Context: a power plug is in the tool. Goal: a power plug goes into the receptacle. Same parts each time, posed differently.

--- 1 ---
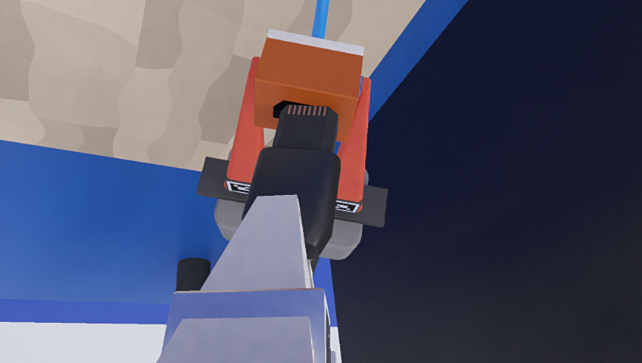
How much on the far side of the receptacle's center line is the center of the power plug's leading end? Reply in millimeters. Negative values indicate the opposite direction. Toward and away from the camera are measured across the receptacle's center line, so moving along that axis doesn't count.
-0.5

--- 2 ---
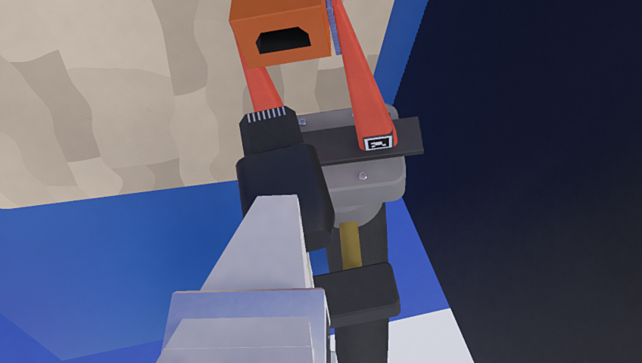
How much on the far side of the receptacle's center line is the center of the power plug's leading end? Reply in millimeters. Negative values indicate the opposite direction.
5.4

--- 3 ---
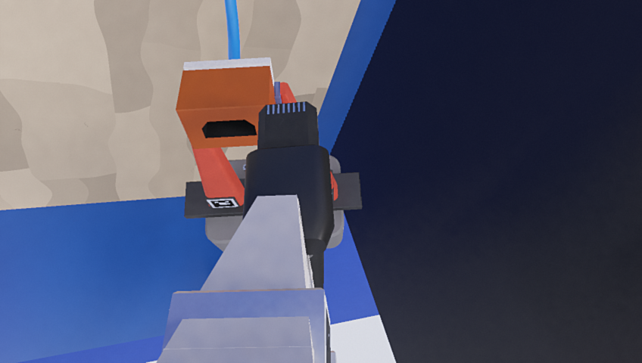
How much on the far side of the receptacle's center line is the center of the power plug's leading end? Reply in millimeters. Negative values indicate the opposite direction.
-19.0
